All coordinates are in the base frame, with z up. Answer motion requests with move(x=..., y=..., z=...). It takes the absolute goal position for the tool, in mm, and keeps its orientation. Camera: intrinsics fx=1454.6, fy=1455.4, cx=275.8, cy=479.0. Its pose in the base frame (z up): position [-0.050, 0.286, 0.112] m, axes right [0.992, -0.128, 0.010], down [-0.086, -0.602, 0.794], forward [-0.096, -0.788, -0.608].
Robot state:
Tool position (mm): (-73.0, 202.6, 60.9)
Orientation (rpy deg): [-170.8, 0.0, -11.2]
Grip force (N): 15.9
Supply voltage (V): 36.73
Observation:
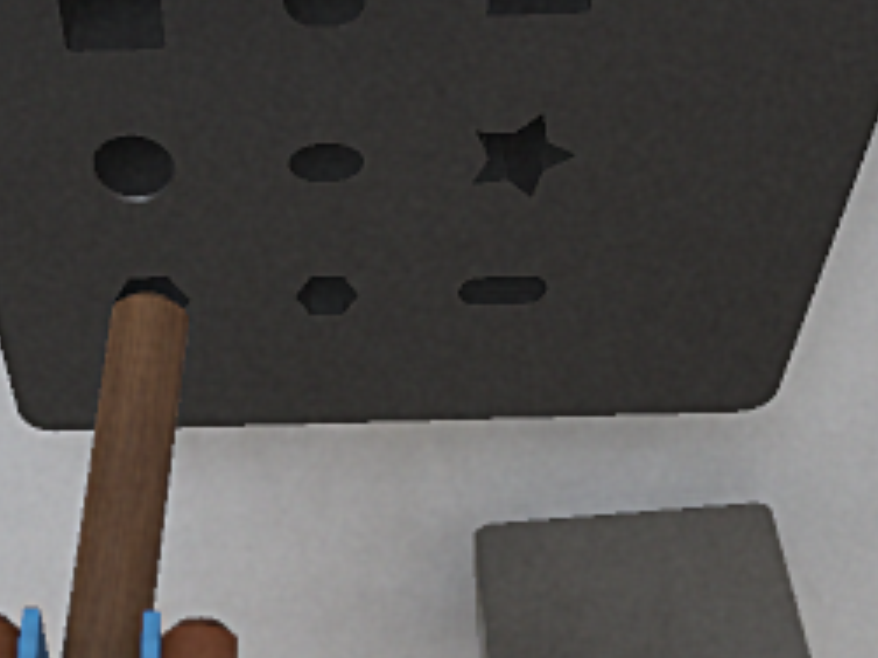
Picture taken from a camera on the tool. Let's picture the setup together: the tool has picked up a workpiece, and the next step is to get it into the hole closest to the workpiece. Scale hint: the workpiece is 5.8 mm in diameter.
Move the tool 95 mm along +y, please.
move(x=-73.0, y=297.6, z=60.9)
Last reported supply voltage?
36.73 V
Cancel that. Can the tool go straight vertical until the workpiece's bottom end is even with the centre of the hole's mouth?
move(x=-73.0, y=202.6, z=40.1)
